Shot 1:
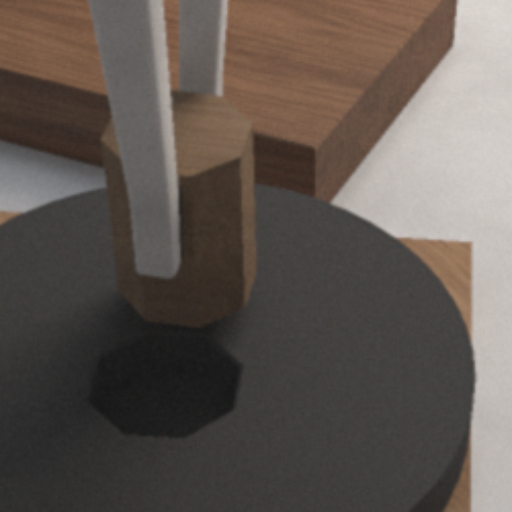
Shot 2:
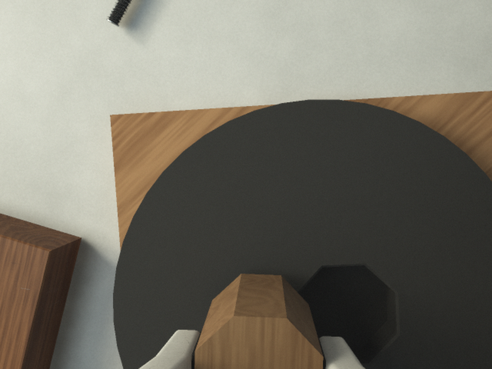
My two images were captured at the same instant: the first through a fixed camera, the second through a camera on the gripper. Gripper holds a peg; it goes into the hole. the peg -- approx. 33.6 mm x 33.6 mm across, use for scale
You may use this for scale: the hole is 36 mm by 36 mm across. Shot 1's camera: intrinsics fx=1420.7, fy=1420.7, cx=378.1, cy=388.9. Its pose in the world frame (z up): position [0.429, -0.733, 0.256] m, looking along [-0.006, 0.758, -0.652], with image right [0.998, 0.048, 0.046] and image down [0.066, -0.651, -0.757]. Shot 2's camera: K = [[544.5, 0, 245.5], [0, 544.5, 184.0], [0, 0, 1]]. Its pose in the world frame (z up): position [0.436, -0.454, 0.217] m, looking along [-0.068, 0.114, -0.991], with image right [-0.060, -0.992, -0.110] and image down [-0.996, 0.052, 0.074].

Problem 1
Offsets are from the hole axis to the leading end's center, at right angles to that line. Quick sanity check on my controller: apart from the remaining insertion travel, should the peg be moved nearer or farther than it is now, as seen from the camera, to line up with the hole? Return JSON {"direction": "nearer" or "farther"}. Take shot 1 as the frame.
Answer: {"direction": "nearer"}
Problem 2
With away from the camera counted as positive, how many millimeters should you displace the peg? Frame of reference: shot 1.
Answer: -30.1 mm
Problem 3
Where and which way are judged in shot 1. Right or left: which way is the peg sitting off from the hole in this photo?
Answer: right
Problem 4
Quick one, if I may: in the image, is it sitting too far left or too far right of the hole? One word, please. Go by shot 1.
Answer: right
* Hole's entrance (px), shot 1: (164, 381)
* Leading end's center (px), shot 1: (187, 281)
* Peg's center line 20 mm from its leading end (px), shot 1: (183, 221)
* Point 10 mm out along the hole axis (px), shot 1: (162, 353)
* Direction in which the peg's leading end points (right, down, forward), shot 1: [-0.04, 0.71, 0.71]
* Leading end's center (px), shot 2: (259, 321)
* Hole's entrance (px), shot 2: (346, 316)
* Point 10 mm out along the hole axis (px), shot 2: (350, 325)
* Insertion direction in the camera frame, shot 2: [0.03, -0.07, 1.00]
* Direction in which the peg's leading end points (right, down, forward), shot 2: [0.03, -0.07, 1.00]
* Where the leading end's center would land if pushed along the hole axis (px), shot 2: (259, 316)
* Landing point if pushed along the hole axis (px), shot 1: (189, 300)
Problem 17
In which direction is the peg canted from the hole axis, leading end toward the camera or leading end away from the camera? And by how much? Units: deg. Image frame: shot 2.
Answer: 0°
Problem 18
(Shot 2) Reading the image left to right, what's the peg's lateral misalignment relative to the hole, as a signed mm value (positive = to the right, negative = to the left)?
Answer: -30.4 mm
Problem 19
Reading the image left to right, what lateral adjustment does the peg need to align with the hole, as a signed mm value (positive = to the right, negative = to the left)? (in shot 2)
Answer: +30.4 mm
